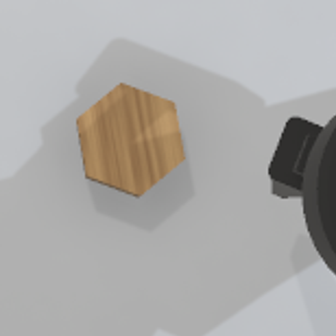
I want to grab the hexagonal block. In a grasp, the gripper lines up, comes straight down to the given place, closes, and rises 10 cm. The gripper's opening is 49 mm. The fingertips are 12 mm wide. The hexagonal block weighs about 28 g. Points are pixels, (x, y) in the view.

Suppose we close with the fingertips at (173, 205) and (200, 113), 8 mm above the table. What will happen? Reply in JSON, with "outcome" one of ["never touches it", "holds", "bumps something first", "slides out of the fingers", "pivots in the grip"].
{"outcome": "slides out of the fingers"}
